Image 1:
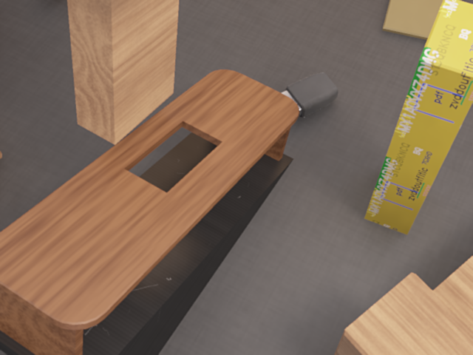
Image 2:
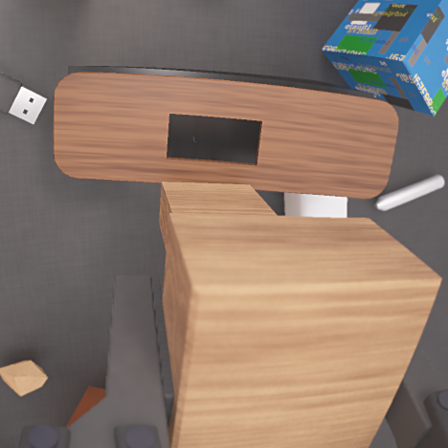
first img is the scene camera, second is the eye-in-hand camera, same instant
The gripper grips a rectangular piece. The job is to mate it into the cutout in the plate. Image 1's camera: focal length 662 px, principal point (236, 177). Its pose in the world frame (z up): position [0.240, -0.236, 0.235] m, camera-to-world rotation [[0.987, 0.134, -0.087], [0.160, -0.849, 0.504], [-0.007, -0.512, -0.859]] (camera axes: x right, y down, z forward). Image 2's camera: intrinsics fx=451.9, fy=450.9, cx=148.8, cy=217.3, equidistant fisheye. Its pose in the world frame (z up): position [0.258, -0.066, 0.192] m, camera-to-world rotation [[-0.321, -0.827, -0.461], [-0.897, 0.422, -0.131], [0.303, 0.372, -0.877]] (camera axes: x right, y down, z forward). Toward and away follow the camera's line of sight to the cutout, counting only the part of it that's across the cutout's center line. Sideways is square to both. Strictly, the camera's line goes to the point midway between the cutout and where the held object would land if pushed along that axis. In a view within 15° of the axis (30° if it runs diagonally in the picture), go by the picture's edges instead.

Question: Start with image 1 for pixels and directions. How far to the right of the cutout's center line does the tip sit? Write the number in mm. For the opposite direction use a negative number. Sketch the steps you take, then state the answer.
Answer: Tip at (127, 108), cutout at (175, 154)
Gap along the axis ≈ 6.6 mm
Pushed straight in, it lands at (125, 123)
Its miss has a component of 52.8 px left
Scale that way ≈ 2.93 px/mm
Offset = 52.8 / 2.93 = 18.0 mm
Final answer: -18.0
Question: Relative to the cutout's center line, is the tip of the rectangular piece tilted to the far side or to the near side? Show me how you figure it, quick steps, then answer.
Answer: Tip at (127, 108)
30 mm back along its center line: (126, 36)
If it were straight, that would be at (133, 31)
The difference has a component of 4.8 px to the near side
At about 1.69 px/mm, that's 4.8 / 1.69 = 2.8 mm
Its tail end leans asin(2.8 / 30) = 5° that way, so its tip points to the far side
Final answer: far side
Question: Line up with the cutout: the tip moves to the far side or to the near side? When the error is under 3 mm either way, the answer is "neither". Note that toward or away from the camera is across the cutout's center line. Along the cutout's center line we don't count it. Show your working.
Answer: Image 1: tip at (127, 108), cutout at (175, 154)
Image 2: tip at (204, 203), cutout at (214, 139)
Let g be the gap along the axis, d the offset away from image 1's camera, and s the offset to the right in image 1
s ≈ -18.0 mm
In image 1 it looks 13.3 mm out along the axis: 0.76 g + 0.65 d + 0.03 s = 13.3
In image 2 it looks -13.4 mm across the axis (right is positive): -1.0 d - 0.02 s = -13.4
Solving: g = 6.4 mm, d = 13.8 mm
Final answer: near side
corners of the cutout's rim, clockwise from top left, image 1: (124, 168), (182, 120), (222, 141), (166, 193)
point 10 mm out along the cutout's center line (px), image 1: (178, 131)
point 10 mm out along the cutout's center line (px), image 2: (217, 145)
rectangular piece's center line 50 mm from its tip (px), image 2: (239, 268)
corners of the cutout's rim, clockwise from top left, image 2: (169, 113), (262, 121), (257, 165), (166, 158)
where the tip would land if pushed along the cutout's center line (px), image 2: (203, 197)
